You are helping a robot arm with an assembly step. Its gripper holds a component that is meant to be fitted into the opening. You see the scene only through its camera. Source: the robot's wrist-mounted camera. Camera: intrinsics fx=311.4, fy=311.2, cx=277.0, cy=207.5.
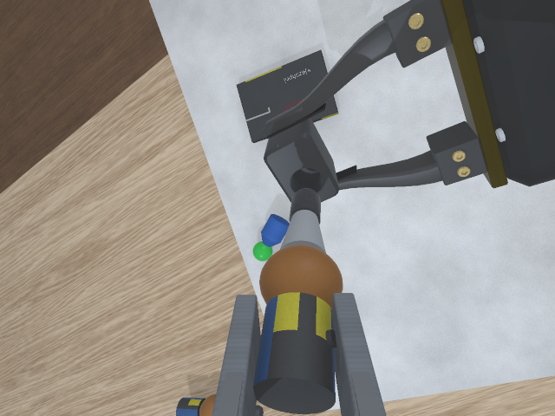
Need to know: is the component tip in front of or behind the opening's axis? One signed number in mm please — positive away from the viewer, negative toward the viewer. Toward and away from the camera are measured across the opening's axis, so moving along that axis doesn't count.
+3.9
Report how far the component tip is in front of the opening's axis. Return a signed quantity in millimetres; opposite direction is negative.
-3.9
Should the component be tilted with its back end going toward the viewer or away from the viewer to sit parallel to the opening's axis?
toward
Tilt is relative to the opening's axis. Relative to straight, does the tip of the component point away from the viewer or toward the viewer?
toward
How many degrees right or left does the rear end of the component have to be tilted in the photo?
3° right.
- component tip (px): (306, 197)
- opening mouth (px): (306, 182)
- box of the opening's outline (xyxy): [290, 168, 322, 196]
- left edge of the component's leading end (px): (294, 197)
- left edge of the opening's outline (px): (290, 183)
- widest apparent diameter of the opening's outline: 32 px
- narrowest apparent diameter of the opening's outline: 28 px
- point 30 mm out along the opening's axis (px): (307, 220)
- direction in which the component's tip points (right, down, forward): [0.11, -0.61, 0.79]
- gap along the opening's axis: 6.3 mm
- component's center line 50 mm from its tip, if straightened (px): (308, 281)
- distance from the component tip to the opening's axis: 3.9 mm
